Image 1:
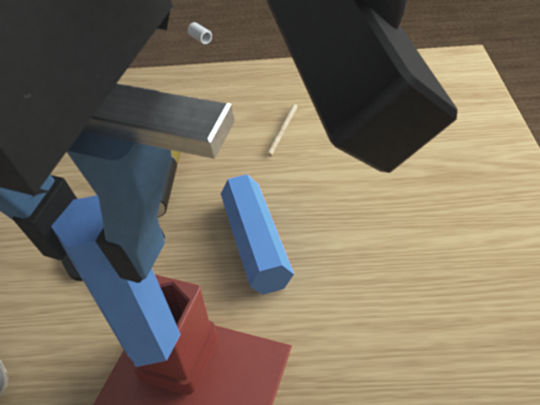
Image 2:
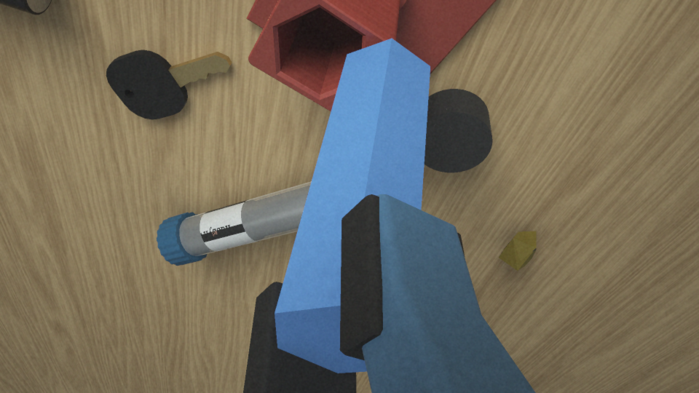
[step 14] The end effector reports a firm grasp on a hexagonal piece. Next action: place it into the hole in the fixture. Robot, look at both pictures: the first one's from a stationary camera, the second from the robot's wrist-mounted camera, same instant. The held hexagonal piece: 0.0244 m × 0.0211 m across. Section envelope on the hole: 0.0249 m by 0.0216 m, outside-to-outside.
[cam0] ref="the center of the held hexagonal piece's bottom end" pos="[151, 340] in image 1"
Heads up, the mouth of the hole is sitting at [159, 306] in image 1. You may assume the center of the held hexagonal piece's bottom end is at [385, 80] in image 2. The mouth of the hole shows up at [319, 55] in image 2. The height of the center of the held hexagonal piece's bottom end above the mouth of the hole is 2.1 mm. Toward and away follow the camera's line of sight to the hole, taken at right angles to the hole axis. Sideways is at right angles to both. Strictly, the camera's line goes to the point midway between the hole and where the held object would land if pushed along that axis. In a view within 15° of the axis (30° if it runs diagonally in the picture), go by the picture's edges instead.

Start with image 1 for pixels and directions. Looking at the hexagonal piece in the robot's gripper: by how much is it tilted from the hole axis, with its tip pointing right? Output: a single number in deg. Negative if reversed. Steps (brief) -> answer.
Tip at [151, 340]
50 mm back along its center line: [112, 264]
If it were straight, that would be at [119, 266]
The difference has a component of 5.5 px left
At about 3.02 px/mm, that's 5.5 / 3.02 = 1.8 mm
Its tail end leans asin(1.8 / 50) = 2° that way, so its tip points right
=> +2
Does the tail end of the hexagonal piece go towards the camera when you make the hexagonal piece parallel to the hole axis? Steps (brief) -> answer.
Tip at [151, 340]
50 mm back along its center line: [112, 264]
If it were straight, that would be at [119, 266]
The difference has a component of 4.0 px away from the camera
At about 2.15 px/mm, that's 4.0 / 2.15 = 1.9 mm
Its tail end leans asin(1.9 / 50) = 2° that way, so its tip points towards the camera
=> Yes
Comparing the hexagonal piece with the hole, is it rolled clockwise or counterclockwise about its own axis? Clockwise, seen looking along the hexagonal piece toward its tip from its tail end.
Clockwise
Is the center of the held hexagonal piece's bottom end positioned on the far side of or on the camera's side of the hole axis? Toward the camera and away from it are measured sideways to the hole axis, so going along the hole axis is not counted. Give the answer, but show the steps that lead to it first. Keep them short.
Image 1: tip at [151, 340], hole at [159, 306]
Image 2: tip at [385, 80], hole at [319, 55]
Let g be the gap along the axis, d the offset away from image 1's camera, and s the offset to the right in image 1
s ≈ -8.4 mm
In image 1 it looks -11.9 mm out along the axis: 0.6 g + 0.8 d + 0.02 s = -11.9
In image 2 it looks 18.2 mm across the axis (right is positive): -0.86 d - 0.51 s = 18.2
Solving: g = 2.0 mm, d = -16.2 mm
=> Camera's side
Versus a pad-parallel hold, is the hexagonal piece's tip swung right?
Yes
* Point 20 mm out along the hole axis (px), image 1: [149, 278]
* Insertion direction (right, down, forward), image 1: [0.07, 0.70, 0.72]
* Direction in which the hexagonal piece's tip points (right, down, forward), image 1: [0.12, 0.70, 0.70]
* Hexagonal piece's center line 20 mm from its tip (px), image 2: [377, 129]
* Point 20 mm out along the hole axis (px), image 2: [305, 99]
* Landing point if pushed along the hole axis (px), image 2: [386, 76]
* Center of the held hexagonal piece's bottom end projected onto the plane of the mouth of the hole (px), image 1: [152, 343]
